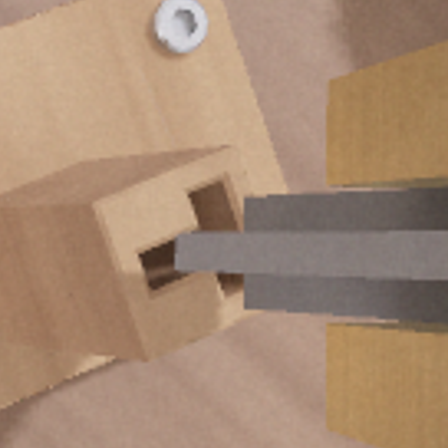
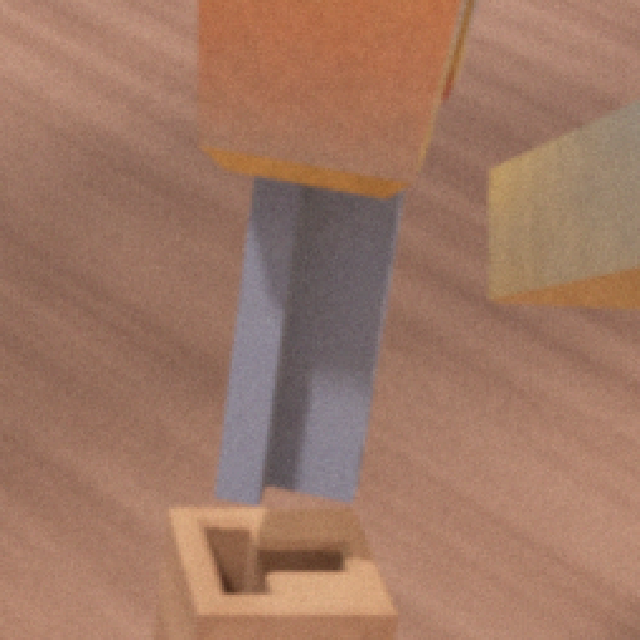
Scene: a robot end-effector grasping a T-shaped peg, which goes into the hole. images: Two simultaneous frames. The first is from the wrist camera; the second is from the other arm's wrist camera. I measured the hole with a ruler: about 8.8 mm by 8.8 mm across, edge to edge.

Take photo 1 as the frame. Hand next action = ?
Twist the T-shaped peg 22° anticlockwise, as seen from its back end. Then push it straight in.
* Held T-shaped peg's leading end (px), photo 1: (227, 252)
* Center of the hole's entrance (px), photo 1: (195, 252)
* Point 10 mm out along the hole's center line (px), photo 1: (252, 252)
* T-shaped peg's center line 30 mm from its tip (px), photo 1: (440, 255)
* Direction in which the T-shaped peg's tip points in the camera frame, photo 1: [-0.36, 0.02, 0.93]
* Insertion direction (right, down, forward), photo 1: [-0.36, 0.02, 0.93]
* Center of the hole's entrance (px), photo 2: (280, 555)
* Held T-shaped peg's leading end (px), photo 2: (291, 480)
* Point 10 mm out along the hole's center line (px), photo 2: (299, 423)
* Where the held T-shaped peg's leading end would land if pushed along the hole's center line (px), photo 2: (281, 556)
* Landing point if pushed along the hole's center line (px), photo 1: (194, 252)
